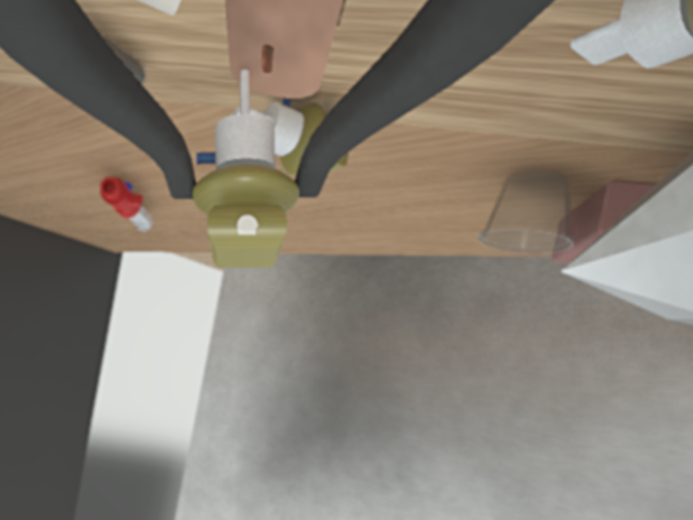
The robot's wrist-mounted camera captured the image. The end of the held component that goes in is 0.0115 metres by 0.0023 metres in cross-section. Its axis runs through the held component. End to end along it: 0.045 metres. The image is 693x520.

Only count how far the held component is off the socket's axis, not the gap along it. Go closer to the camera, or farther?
Closer.
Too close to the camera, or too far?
Too far.
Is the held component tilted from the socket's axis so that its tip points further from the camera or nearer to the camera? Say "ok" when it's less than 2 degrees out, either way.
further
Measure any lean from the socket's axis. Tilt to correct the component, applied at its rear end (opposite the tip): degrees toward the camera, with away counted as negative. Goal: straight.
-4°
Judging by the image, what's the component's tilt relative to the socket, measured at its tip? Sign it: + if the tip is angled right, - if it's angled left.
-11°
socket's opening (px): [267, 59]
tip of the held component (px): [244, 82]
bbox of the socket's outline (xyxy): [261, 43, 274, 74]
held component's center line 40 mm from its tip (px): [245, 237]
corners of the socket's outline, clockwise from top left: [262, 43], [274, 45], [271, 74], [261, 72]
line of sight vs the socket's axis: 61 degrees
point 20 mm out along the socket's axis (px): [250, 144]
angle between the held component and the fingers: 90 degrees
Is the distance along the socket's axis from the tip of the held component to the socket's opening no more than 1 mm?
yes
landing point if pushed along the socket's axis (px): [245, 79]
